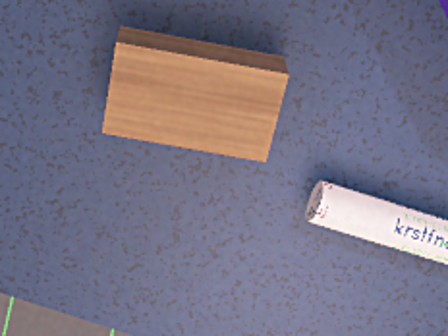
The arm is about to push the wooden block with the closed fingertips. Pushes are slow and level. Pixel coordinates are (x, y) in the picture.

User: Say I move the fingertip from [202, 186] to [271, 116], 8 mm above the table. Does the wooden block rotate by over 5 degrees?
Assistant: Yes
